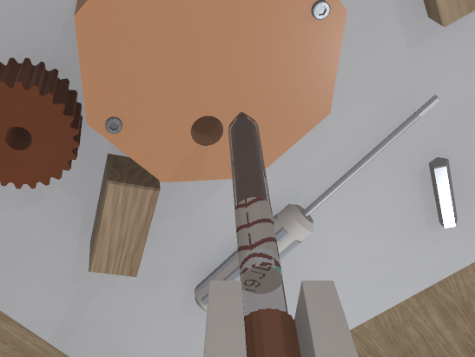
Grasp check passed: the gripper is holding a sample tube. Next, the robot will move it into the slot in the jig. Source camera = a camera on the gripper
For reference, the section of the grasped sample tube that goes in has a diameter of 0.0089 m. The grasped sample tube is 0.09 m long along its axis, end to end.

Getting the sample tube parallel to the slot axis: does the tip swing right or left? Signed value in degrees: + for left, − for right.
8
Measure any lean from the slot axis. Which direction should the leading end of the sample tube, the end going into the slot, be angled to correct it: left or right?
left
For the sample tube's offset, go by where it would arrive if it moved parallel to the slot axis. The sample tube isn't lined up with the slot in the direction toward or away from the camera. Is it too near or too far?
Too near
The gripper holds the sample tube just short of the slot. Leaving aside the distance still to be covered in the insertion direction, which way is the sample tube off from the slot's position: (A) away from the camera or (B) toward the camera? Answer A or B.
B
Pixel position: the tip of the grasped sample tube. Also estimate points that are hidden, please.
(241, 115)
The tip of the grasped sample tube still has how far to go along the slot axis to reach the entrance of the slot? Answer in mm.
17 mm
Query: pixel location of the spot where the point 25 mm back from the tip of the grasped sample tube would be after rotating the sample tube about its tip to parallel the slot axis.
(259, 155)
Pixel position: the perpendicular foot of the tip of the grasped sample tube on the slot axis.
(214, 155)
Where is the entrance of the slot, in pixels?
(207, 131)
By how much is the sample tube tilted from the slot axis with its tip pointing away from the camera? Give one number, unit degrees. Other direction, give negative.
-3
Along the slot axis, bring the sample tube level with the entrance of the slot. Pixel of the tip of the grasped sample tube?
(232, 93)
